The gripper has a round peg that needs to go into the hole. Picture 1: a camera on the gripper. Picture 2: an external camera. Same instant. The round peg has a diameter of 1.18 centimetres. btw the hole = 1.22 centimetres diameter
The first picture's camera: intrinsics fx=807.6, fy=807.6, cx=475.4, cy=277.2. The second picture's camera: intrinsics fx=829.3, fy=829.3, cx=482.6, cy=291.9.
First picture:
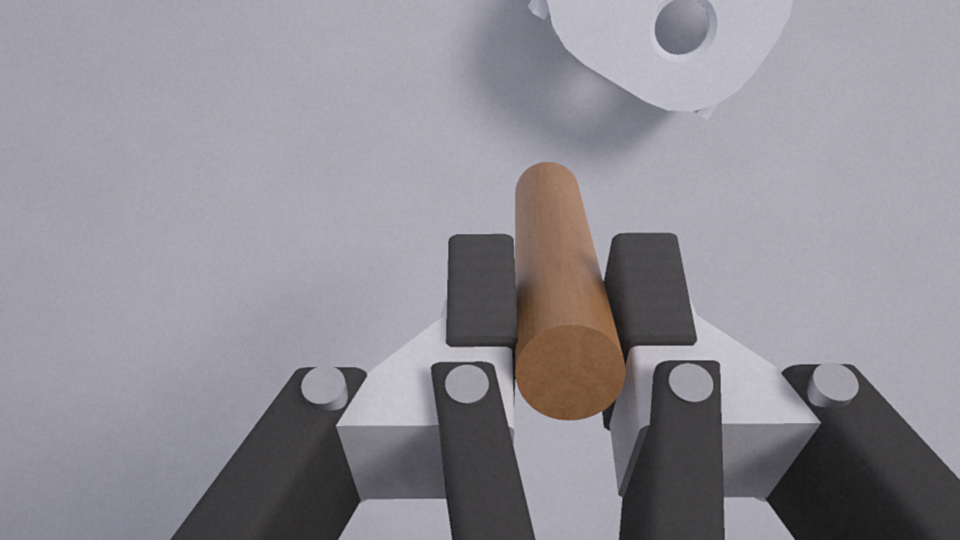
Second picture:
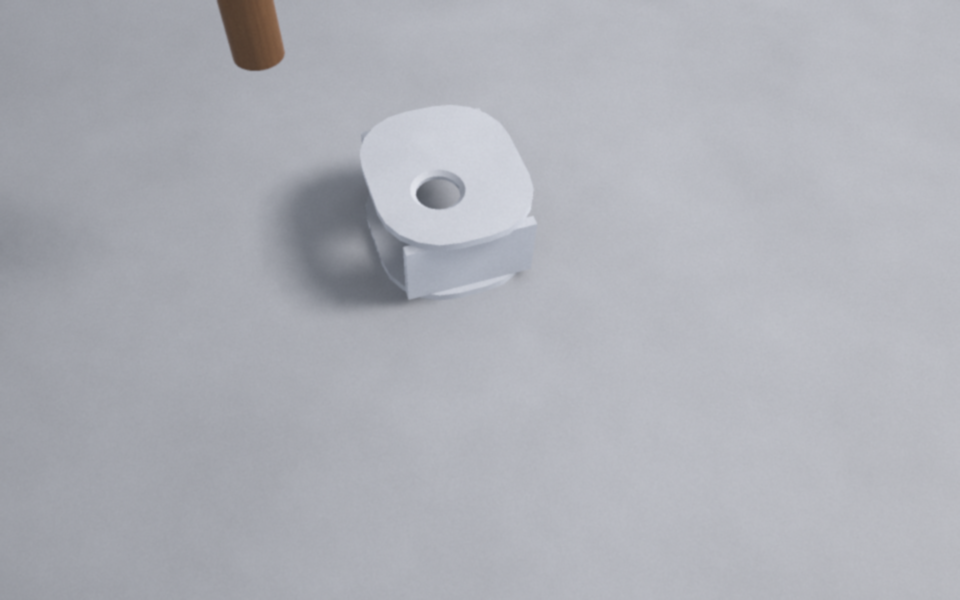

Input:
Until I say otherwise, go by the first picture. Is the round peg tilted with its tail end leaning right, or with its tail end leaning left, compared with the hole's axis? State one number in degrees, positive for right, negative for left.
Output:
-2
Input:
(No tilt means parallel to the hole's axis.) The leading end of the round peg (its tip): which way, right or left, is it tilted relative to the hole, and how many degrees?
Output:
Right, 2°
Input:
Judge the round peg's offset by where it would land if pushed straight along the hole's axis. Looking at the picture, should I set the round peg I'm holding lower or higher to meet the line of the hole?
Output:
higher
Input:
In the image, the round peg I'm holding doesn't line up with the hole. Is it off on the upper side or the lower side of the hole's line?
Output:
lower
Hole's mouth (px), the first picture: (683, 27)
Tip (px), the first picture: (547, 193)
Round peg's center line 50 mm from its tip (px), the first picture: (561, 306)
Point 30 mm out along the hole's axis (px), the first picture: (721, 43)
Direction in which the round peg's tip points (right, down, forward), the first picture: [0.04, -0.39, 0.92]
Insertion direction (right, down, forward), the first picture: [0.00, -0.39, 0.92]
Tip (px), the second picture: (258, 54)
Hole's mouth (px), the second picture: (437, 189)
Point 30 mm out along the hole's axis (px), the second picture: (437, 104)
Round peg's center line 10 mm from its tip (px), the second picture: (249, 17)
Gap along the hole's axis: 41.3 mm
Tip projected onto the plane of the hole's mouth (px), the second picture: (286, 179)
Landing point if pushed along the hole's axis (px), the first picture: (533, 141)
